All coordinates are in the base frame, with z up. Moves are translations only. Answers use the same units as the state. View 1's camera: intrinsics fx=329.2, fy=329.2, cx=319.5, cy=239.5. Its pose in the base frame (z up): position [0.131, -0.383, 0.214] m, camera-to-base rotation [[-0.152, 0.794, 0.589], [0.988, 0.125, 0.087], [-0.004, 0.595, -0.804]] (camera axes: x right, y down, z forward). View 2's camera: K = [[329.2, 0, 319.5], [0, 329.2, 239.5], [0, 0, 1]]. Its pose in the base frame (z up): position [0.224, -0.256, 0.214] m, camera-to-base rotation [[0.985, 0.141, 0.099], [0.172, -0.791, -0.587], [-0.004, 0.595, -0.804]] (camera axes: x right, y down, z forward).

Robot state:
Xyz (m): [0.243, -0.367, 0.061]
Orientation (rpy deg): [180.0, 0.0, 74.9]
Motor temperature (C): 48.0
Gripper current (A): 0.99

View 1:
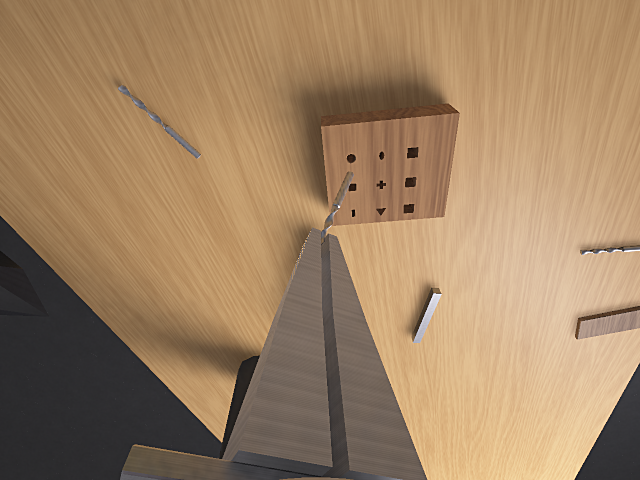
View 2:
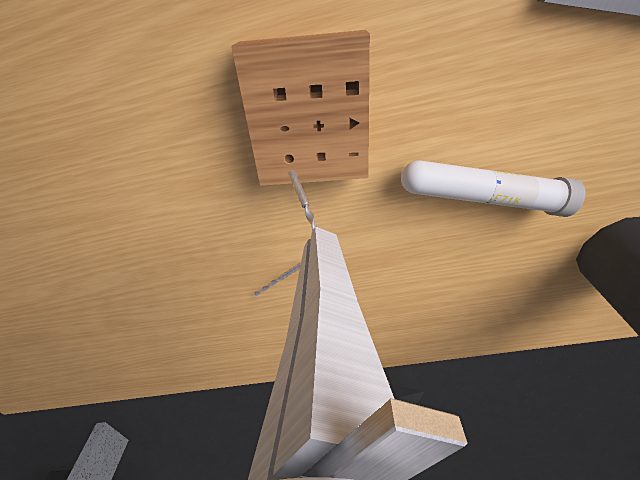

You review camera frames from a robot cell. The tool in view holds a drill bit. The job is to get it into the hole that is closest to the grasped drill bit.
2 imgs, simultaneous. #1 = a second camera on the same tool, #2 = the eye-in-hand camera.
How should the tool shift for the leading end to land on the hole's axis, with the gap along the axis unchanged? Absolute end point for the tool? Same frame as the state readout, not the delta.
[0.240, -0.366, 0.061]
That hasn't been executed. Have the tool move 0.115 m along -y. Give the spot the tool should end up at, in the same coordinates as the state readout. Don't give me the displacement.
[0.243, -0.482, 0.061]
